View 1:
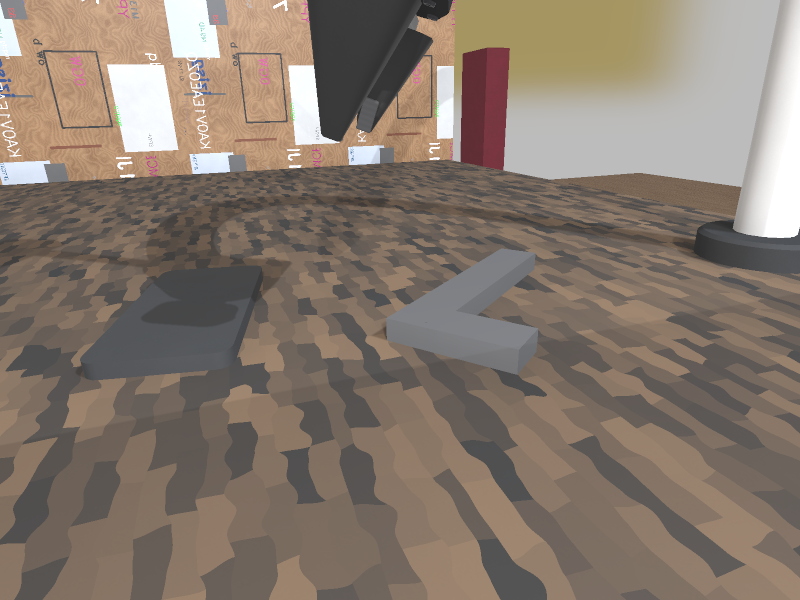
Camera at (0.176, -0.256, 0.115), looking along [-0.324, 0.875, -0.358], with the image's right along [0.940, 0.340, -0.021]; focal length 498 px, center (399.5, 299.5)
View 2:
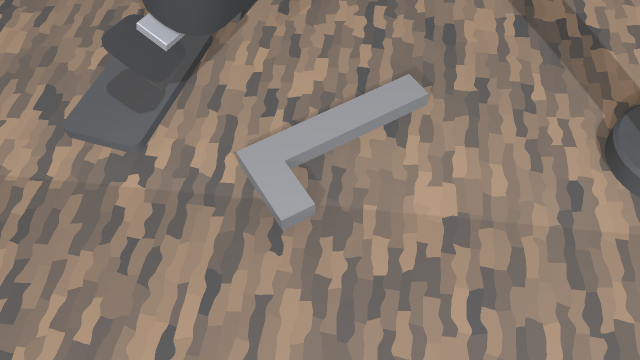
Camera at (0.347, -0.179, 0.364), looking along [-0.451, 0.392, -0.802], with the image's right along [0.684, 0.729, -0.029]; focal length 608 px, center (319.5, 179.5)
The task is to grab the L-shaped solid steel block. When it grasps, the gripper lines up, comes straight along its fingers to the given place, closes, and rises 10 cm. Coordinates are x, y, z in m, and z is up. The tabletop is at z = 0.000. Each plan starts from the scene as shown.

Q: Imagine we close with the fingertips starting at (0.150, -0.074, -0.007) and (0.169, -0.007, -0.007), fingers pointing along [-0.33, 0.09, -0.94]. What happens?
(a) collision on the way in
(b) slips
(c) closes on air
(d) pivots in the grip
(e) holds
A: a

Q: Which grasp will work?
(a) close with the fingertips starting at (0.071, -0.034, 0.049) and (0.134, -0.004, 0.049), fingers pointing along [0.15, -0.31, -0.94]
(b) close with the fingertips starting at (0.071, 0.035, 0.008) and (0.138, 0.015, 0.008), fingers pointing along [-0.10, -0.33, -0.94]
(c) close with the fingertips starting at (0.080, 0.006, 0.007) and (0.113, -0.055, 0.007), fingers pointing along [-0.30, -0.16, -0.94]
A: (b)

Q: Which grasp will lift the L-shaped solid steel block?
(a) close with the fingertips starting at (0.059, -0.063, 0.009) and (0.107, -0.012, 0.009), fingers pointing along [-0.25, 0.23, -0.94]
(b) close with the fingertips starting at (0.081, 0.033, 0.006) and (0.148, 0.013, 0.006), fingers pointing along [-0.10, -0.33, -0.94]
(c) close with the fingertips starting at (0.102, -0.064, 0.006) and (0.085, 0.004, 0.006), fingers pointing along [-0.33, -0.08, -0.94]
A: (b)

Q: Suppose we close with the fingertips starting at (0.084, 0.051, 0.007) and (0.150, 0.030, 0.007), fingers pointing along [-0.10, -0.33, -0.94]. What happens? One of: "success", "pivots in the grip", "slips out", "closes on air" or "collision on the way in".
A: success

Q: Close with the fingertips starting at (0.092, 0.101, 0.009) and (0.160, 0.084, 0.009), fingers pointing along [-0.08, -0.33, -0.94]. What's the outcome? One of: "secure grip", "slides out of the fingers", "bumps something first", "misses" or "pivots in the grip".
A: pivots in the grip

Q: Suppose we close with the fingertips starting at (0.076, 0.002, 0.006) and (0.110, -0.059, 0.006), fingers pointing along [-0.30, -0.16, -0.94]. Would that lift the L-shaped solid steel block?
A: No

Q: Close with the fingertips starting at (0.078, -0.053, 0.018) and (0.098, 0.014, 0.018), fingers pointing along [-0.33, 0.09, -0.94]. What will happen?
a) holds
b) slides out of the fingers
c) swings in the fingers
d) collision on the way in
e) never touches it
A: e

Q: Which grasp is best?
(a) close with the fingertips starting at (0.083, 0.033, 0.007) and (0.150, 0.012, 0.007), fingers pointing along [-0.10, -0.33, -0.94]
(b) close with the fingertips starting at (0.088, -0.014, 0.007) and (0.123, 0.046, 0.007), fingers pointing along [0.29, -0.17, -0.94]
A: (a)
